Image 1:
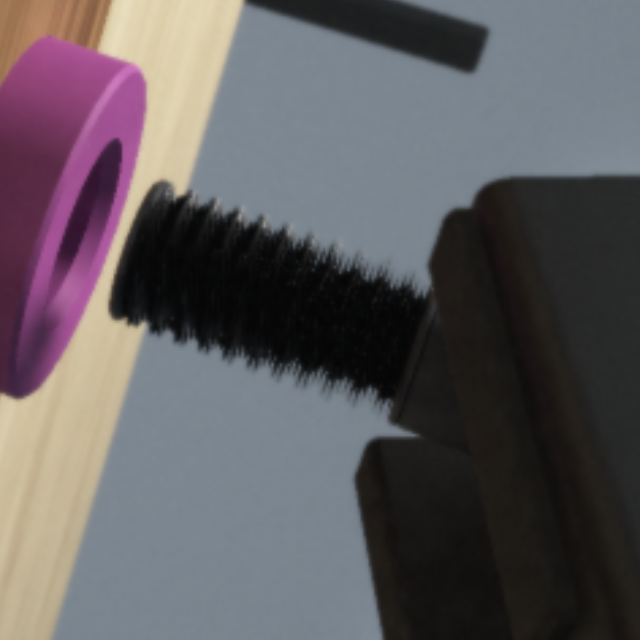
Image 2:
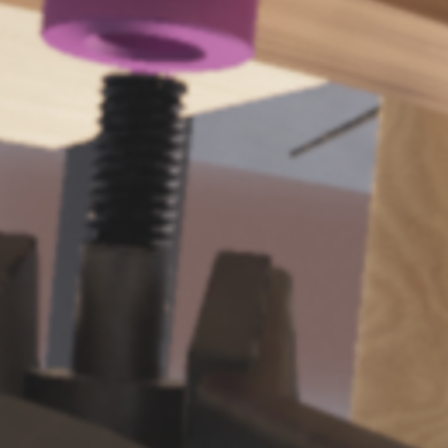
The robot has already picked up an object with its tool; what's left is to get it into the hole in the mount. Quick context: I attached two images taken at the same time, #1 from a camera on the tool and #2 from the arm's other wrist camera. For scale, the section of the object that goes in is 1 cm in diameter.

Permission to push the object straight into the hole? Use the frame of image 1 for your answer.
Yes. It's lined up and straight, so push it straight in.
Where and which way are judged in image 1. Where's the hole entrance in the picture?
[84, 234]
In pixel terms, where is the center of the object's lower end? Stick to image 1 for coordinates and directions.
[134, 248]
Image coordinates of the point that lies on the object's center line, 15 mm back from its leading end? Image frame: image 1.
[361, 330]
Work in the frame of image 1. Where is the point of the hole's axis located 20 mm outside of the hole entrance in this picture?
[385, 343]
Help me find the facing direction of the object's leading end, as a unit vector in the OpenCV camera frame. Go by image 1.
[-0.90, -0.31, 0.29]
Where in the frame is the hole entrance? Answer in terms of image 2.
[145, 49]
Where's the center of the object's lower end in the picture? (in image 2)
[145, 80]
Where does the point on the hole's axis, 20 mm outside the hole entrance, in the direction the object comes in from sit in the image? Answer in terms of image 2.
[125, 234]
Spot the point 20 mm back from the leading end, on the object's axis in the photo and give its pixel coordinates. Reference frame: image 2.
[125, 267]
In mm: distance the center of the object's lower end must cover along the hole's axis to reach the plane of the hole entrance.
3.4 mm
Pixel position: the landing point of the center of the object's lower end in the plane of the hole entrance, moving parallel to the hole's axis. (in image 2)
[148, 49]
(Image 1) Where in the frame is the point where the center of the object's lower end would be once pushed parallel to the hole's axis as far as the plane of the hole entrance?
[85, 230]
